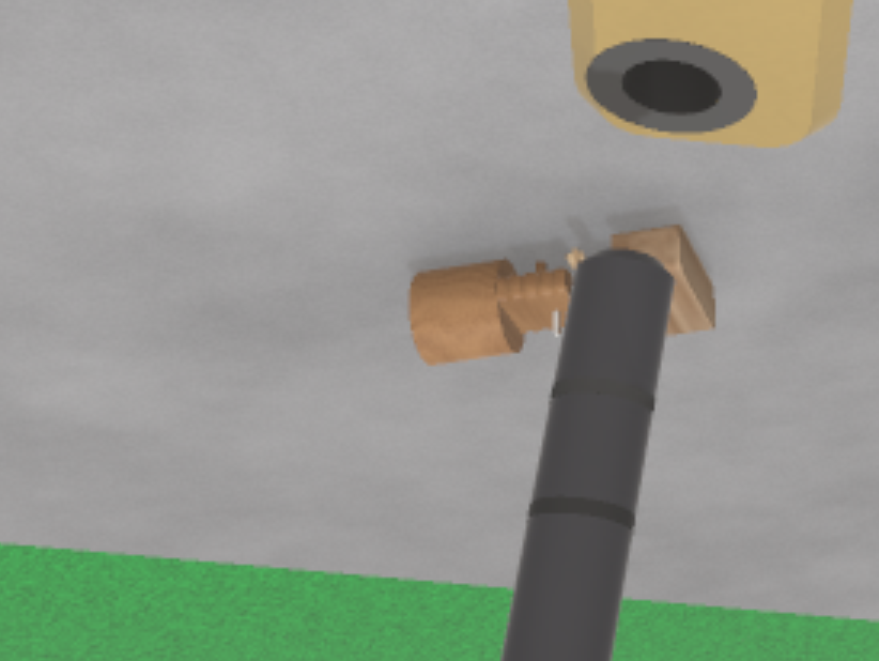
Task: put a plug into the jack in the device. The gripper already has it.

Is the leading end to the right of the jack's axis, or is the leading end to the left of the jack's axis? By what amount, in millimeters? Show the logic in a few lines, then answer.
Leading end at [627, 262], jack at [671, 87]
Gap along the axis ≈ 13.7 mm
Pushed straight in, it lands at [654, 86]
Its miss has a component of 17.6 px to the left
Scale that way ≈ 14.99 px/mm
Offset = 17.6 / 14.99 = 1.2 mm
Answer: left, 1.2 mm
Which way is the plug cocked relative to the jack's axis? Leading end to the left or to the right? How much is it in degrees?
right, 1°
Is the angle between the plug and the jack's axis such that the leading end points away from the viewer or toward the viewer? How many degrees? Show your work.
If it were straight, the plug would be seen about 62° from end-on
It's seen about 69° from end-on
Its tail end leans 69 - 62 = 7° away from the viewer, so its leading end points toward the viewer
Answer: toward, 7°
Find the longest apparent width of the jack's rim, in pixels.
101 px
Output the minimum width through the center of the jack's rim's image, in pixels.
53 px
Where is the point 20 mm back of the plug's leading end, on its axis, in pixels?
[572, 568]
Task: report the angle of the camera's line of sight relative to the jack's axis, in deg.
57°
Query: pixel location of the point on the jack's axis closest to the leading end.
[646, 263]
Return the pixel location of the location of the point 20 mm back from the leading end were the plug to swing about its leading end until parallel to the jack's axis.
[583, 557]
